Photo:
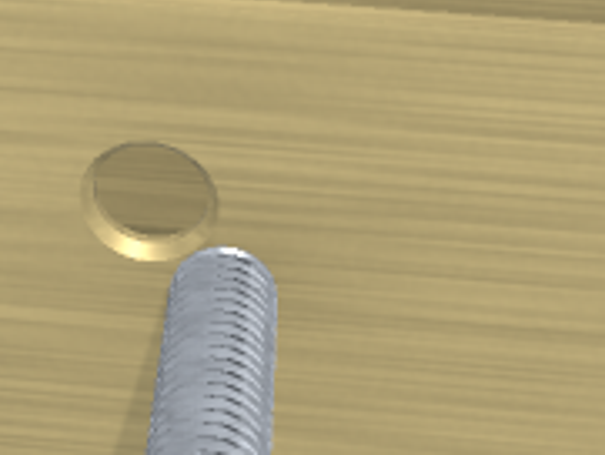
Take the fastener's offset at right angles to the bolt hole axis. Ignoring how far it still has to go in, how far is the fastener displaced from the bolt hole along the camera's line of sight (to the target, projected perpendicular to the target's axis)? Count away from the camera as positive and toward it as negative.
+6 mm
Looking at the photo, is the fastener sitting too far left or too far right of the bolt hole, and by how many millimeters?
Too far right, 7 mm
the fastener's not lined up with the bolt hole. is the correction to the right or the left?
to the left
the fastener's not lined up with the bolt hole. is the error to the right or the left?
to the right
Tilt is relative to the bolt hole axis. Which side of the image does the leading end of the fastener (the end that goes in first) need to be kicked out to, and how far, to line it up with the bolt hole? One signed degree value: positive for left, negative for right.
-2°
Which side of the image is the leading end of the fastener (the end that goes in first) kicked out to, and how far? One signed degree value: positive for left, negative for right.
2°
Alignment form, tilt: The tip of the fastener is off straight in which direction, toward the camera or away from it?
The tip is off straight by 7° away from the camera.
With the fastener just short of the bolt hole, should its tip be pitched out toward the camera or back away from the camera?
Out toward the camera
